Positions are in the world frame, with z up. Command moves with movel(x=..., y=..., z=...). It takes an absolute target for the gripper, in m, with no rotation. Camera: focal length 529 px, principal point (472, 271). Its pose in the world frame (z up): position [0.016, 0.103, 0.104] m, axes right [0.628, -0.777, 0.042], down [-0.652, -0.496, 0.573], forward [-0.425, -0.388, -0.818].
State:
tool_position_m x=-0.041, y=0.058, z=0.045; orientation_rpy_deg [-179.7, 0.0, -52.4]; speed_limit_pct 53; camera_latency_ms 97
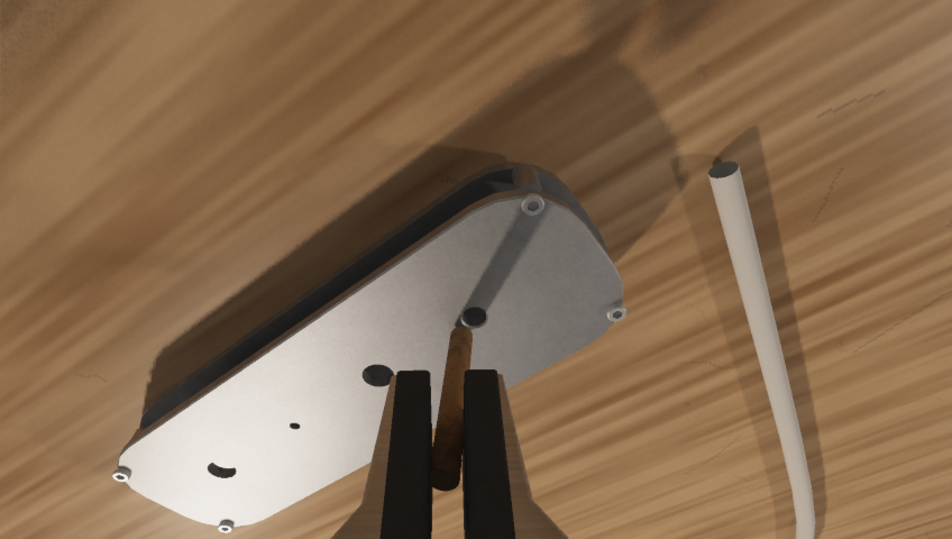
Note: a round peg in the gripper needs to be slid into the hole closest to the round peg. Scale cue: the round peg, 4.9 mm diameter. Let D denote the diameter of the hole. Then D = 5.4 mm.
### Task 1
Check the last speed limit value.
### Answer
53%
